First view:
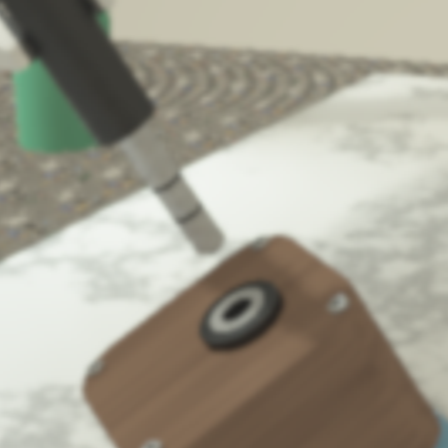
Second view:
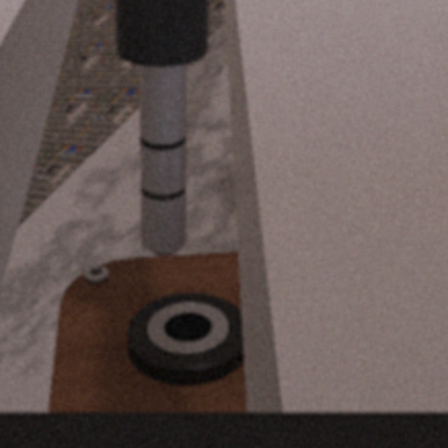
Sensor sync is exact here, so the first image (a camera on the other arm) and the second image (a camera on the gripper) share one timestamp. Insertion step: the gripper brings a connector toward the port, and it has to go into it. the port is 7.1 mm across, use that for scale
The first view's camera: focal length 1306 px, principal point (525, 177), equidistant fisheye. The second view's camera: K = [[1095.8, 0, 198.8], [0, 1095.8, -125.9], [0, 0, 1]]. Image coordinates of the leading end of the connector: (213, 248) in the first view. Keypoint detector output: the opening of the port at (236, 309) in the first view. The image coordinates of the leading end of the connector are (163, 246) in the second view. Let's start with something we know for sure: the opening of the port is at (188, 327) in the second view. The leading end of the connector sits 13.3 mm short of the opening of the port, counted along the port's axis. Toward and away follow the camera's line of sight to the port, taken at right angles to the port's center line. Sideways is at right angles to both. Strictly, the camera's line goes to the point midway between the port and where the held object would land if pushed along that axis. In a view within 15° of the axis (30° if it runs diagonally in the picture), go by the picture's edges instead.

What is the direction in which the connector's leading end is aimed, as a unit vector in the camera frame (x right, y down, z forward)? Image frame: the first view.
[0.41, 0.76, 0.51]
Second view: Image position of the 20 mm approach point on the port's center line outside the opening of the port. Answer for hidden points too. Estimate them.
(184, 202)
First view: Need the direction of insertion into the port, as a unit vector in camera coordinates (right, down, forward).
[0.39, 0.77, 0.50]
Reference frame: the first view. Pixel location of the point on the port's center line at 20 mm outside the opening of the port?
(182, 231)
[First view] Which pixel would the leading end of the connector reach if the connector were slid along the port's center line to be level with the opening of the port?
(249, 299)
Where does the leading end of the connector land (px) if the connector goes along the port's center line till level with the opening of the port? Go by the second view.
(166, 329)
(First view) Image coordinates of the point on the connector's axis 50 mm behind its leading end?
(65, 34)
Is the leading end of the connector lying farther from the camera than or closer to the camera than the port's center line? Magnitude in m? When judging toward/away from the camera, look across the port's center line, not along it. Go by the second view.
0.000 m
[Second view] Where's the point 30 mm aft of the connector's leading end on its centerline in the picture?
(162, 48)
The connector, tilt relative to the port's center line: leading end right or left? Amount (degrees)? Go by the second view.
Left, 1°
